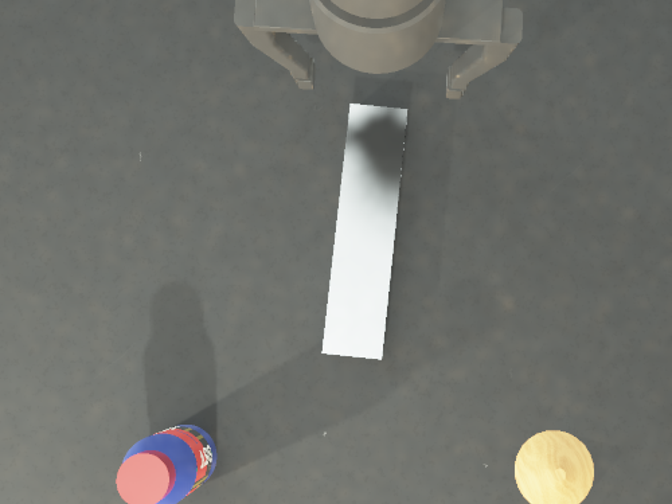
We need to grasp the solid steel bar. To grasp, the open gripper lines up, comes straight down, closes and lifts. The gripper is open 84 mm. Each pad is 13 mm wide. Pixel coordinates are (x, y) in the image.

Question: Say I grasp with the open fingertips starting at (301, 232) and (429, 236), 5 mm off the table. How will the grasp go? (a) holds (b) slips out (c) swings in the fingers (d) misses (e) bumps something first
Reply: a
